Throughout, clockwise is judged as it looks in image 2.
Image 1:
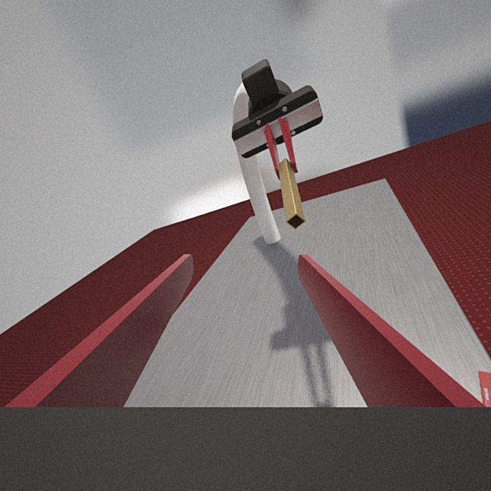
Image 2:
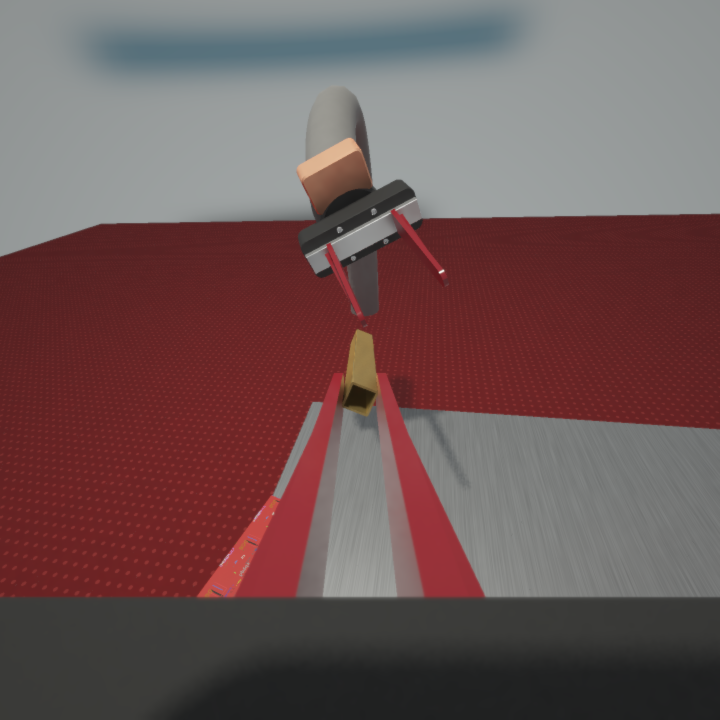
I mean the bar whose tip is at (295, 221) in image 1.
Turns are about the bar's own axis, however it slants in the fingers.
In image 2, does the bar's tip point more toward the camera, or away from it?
Away
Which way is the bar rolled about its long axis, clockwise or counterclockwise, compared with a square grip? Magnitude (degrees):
Clockwise, 22.3 degrees
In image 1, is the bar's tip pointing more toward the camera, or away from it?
Toward
